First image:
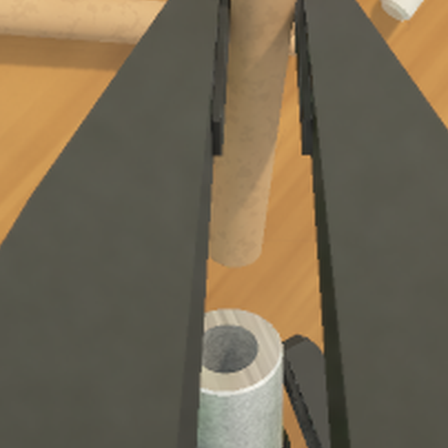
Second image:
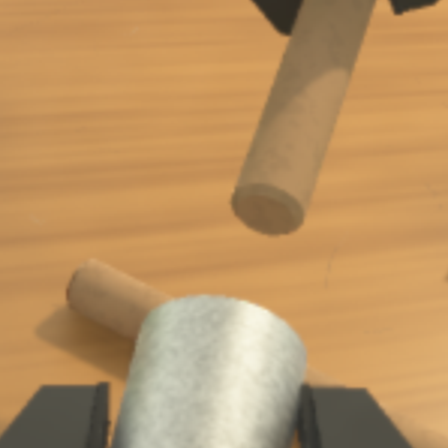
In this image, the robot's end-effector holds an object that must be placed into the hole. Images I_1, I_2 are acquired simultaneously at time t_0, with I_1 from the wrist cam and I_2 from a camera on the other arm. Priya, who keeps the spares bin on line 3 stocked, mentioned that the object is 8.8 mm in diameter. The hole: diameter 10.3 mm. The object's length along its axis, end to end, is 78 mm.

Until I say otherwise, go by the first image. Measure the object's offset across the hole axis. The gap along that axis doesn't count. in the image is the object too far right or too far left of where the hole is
too far right
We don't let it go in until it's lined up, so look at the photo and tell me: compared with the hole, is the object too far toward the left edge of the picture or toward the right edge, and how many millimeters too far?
Toward the right edge, 1.3 mm
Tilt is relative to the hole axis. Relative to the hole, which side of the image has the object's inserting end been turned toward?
Left
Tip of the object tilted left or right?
Left
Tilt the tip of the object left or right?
Right
